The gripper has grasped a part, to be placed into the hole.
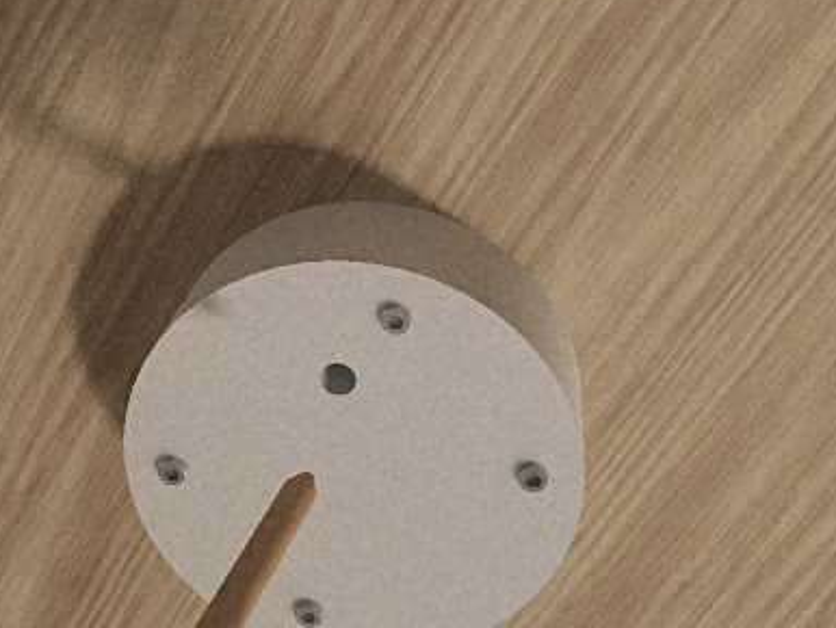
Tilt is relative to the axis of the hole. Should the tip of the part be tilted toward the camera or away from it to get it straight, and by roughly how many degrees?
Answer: Away from the camera, 4.0°

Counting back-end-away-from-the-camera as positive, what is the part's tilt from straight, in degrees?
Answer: 4.0 degrees

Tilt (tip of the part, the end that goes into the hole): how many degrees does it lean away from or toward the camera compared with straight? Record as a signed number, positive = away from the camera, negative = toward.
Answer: -4.0°

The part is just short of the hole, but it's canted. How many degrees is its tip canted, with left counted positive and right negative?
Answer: -8.8°
